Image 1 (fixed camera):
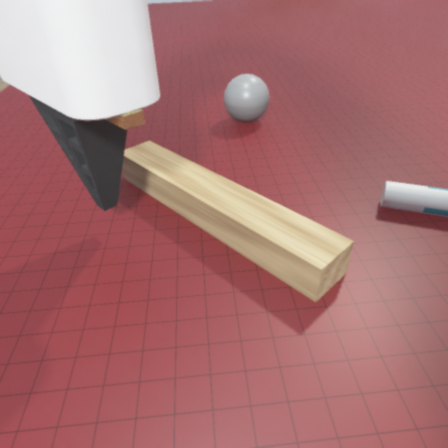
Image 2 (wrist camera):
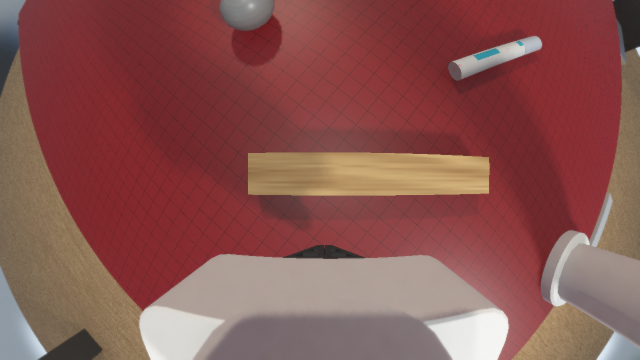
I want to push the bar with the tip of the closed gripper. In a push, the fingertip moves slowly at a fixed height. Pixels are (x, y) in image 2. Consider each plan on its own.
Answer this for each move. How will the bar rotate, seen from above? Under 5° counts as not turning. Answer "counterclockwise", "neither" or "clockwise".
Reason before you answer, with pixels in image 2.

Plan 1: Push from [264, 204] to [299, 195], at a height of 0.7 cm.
Center of mass: [378, 174]
Looking along the push, its line passes 0.1 cm right of the center of mass.
That leaves almost no lever to turn it.
Answer: neither

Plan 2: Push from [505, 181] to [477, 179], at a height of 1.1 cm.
Center of mass: [378, 174]
The line of the push goes through the center of mass.
That leaves almost no lever to turn it.
Answer: neither
